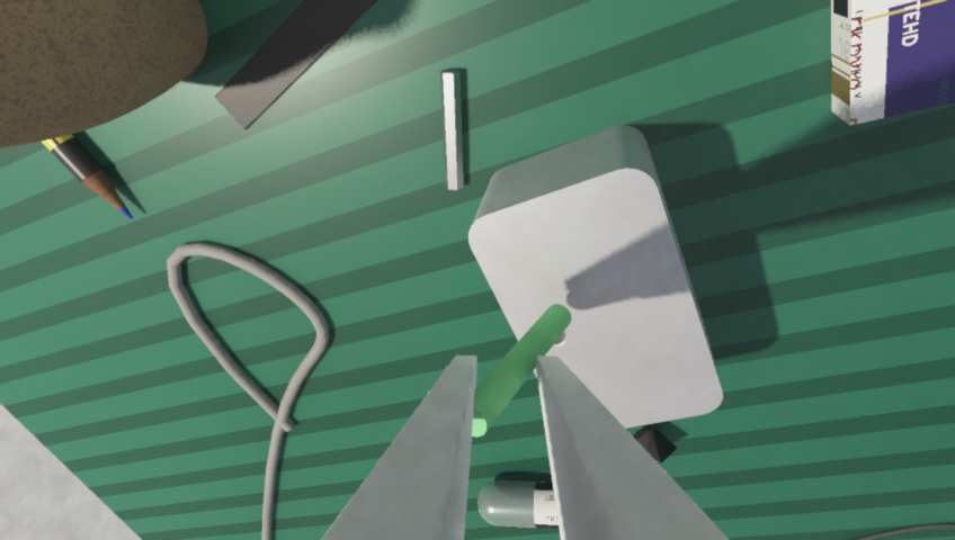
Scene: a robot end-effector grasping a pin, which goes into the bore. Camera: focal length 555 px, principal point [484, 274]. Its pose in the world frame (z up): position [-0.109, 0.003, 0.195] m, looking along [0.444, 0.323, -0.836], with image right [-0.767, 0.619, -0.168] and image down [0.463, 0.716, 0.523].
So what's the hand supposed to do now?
Swing the pin's tail end 18 degrees right and 7 degrees away from the camera, pivoting on its tip. Move the pin 0.12 cm left and 1.59 cm away from the camera. Then guide it straight in.
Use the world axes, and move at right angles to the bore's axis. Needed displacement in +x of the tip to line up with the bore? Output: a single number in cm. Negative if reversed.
1.10
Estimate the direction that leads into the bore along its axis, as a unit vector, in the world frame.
[0.00, 0.00, -1.00]
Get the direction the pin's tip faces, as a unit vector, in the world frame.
[-0.16, 0.29, -0.94]
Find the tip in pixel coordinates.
[558, 316]
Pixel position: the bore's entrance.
[553, 335]
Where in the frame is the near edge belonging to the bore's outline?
[554, 326]
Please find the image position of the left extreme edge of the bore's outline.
[541, 334]
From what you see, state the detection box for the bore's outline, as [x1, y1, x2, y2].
[541, 326, 565, 345]
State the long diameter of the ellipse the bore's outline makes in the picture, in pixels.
25 px
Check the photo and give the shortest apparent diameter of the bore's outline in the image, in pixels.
19 px
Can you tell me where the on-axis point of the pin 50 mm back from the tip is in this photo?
[486, 402]
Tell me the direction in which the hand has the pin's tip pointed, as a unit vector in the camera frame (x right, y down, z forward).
[0.46, -0.36, 0.81]
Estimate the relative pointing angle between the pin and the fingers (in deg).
30 degrees
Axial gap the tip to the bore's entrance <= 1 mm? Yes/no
no
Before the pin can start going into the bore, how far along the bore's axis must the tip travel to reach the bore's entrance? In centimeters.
0.99 cm
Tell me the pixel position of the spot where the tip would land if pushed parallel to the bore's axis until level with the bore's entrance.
[560, 298]
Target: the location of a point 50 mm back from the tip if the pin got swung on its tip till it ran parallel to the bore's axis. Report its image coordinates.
[547, 437]
